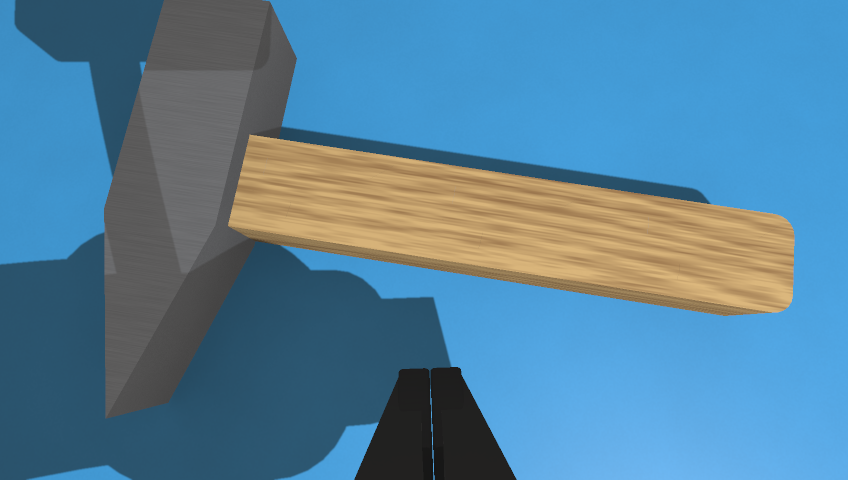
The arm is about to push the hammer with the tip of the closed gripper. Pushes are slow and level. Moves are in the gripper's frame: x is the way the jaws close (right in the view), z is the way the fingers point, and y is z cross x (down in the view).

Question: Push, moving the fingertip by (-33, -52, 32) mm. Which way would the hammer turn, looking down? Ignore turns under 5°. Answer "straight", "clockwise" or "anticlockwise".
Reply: anticlockwise
